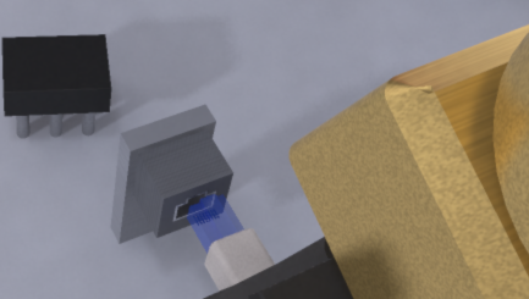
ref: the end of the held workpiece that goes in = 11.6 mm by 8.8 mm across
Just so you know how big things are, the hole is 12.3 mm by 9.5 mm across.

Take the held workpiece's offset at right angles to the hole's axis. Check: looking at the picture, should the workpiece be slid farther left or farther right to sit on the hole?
Farther left
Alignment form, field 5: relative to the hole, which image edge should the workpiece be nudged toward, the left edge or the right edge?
Left edge
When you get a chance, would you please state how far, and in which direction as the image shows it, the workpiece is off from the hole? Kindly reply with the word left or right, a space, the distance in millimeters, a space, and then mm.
right 2.8 mm
